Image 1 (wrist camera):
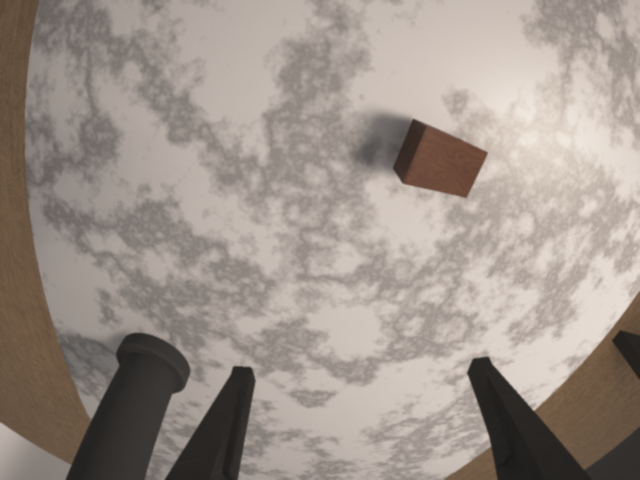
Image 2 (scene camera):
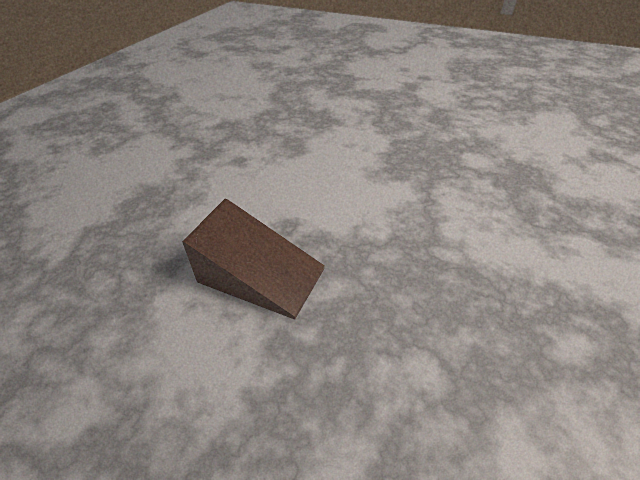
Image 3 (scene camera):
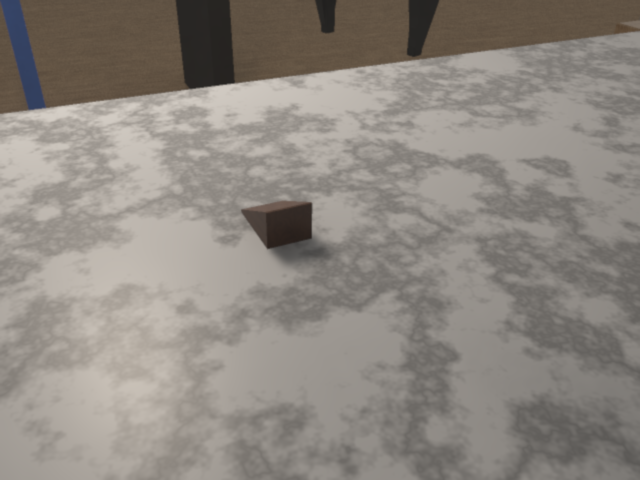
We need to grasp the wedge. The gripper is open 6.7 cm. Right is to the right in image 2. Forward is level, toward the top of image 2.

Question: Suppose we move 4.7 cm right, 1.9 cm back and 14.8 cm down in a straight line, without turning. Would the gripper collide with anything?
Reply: No.
